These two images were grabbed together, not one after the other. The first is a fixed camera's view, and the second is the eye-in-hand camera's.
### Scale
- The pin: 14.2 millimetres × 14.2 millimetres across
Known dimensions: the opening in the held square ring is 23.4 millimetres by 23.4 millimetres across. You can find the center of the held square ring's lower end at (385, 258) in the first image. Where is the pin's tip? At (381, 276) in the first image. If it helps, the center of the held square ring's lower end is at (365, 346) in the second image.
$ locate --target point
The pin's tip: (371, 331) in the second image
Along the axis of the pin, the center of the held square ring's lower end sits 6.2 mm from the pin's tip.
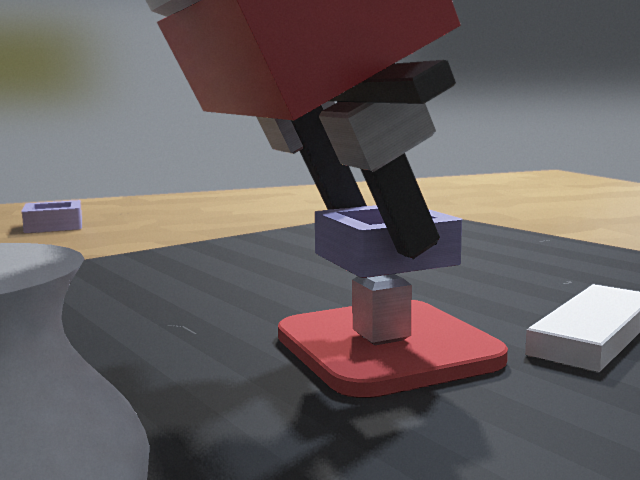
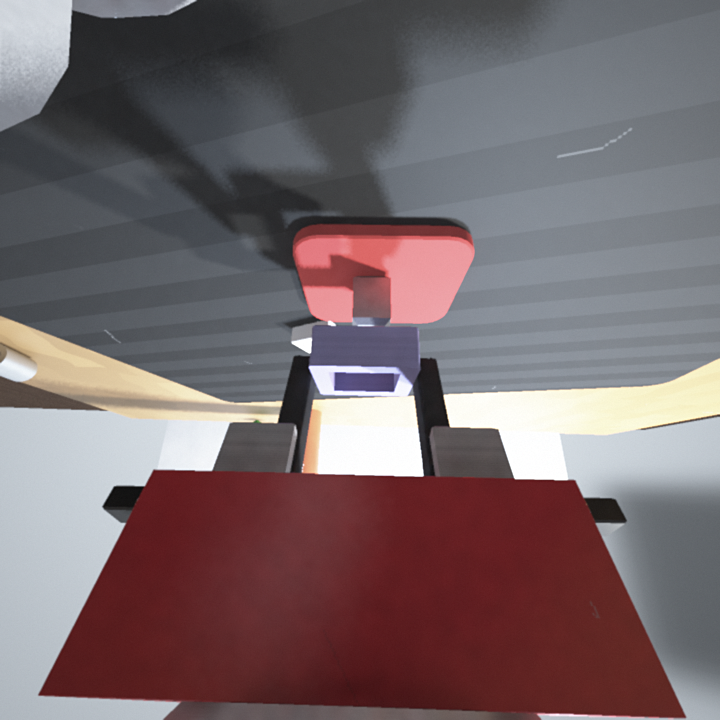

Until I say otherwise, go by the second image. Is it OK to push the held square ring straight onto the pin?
Yes. It's lined up and straight, so push it straight on.
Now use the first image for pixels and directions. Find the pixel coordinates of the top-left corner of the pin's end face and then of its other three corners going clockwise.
(360, 274), (387, 270), (403, 278), (375, 282)
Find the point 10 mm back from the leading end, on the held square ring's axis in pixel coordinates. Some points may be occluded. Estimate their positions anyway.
(385, 227)
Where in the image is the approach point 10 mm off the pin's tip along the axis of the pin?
(381, 246)
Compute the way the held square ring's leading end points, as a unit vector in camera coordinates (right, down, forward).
[0.01, 0.98, 0.22]
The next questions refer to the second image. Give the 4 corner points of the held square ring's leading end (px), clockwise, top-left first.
(311, 324), (419, 326), (406, 363), (323, 361)
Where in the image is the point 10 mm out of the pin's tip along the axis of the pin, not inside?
(370, 355)
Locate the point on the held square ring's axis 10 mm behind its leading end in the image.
(364, 372)
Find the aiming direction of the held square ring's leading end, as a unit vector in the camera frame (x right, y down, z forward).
[0.02, -0.94, 0.35]
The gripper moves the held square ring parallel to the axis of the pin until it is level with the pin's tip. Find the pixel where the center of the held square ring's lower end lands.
(365, 331)
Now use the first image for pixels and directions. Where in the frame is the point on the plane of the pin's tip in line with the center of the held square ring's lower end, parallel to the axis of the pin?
(385, 277)
